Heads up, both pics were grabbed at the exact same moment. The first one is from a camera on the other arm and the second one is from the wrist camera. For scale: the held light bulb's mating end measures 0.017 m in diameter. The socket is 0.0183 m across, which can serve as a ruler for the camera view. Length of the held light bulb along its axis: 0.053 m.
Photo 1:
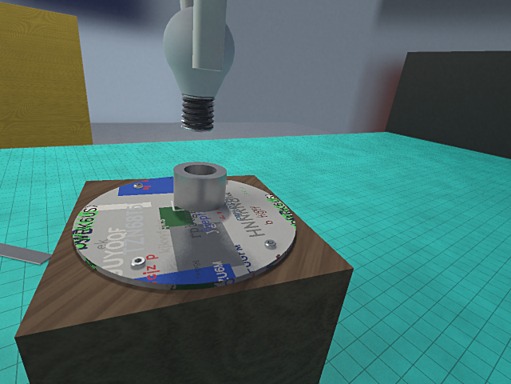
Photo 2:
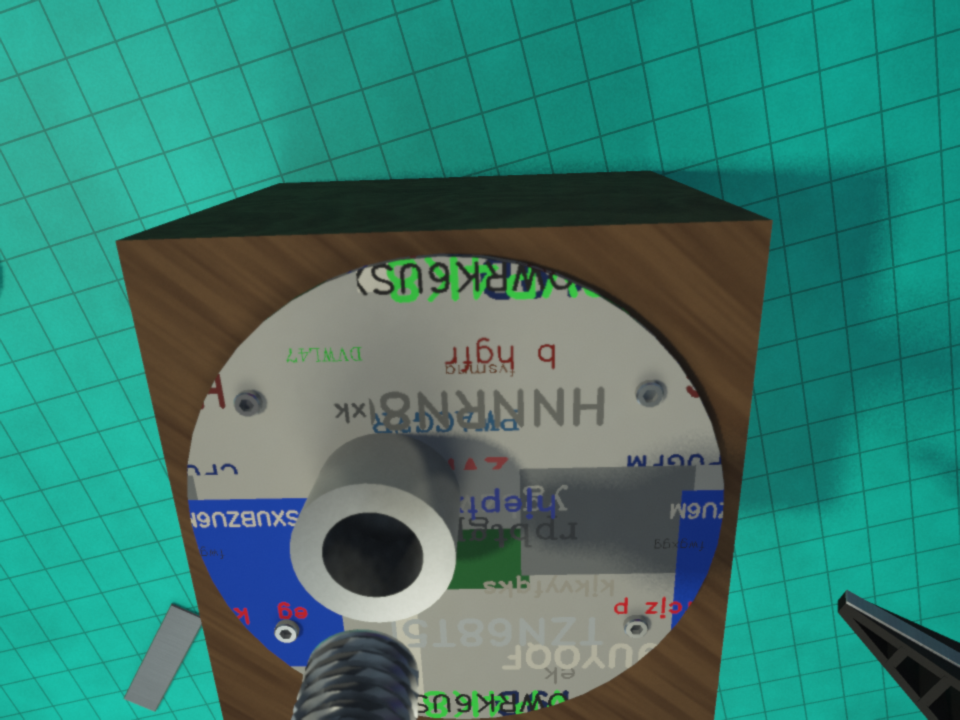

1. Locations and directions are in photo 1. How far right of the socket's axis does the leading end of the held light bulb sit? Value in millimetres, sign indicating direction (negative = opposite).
-2.2

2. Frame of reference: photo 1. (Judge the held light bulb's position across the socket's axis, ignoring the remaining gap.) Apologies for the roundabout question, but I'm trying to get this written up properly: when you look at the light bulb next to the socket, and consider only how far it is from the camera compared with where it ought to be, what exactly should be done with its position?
Move it farther from the camera

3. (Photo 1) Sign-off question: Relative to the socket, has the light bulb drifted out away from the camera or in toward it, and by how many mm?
In toward the camera, 2.8 mm

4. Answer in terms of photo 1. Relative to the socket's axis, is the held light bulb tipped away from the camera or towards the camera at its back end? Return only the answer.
Towards

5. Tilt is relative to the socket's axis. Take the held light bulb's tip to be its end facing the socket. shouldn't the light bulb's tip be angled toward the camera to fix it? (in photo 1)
yes
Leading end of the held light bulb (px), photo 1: [197, 128]
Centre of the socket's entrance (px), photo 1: [200, 169]
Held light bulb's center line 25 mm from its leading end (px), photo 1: [199, 76]
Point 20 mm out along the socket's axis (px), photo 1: [201, 134]
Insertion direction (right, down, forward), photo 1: [-0.10, 0.92, 0.38]
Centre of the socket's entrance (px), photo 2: [372, 556]
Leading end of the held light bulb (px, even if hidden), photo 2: [363, 670]
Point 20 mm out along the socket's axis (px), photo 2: [350, 638]
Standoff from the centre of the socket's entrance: 23.5 mm
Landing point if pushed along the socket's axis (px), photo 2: [386, 568]
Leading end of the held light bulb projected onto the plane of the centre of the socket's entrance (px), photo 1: [196, 171]

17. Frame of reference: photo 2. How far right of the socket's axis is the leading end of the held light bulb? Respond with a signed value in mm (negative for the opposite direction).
3.0
